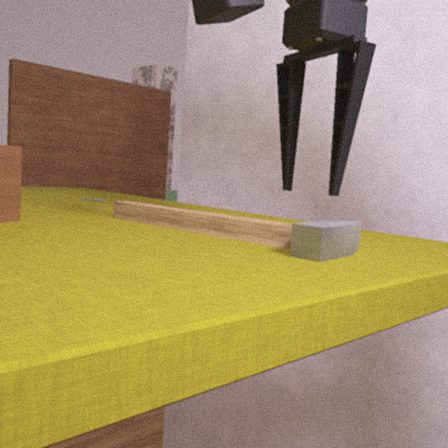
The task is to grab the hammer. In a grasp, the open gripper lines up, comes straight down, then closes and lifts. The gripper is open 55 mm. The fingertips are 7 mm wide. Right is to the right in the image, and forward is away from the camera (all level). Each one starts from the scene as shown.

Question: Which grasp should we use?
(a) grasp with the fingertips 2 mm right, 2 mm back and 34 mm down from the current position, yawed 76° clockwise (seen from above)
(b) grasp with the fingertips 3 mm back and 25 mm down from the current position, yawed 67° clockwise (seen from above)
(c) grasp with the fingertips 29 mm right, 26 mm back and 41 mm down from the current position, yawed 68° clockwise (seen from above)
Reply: (a)

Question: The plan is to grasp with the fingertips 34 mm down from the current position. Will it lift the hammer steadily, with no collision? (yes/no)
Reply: no

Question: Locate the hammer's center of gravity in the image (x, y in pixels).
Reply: [308, 236]

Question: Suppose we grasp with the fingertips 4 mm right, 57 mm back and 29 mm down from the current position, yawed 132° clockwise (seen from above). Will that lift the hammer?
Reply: No.

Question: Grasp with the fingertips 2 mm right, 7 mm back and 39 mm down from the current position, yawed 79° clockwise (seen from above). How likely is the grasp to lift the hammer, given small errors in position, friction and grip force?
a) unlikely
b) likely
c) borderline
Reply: c

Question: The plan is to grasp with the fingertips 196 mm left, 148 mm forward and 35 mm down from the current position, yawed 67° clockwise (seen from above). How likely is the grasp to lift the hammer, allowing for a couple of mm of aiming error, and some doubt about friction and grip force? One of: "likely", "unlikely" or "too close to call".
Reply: unlikely

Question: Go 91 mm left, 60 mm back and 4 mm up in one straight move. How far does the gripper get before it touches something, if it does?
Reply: All the way

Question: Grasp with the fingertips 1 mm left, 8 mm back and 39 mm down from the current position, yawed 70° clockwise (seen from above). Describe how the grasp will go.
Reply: It's held firmly, and lifts cleanly.

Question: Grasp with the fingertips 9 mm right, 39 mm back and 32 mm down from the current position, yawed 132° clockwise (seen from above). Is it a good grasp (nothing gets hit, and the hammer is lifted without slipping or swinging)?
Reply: No.

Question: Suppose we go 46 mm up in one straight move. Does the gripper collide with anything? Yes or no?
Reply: No

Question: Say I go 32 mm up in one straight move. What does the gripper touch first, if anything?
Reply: Nothing
